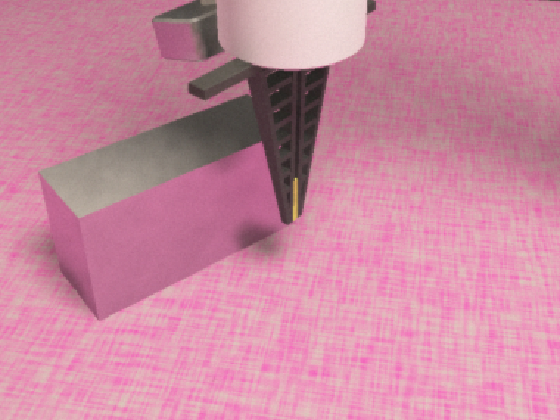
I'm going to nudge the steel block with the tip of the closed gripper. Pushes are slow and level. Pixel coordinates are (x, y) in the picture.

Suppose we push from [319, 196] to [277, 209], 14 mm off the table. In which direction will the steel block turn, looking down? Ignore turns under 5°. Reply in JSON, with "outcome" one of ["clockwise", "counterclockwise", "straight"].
{"outcome": "straight"}
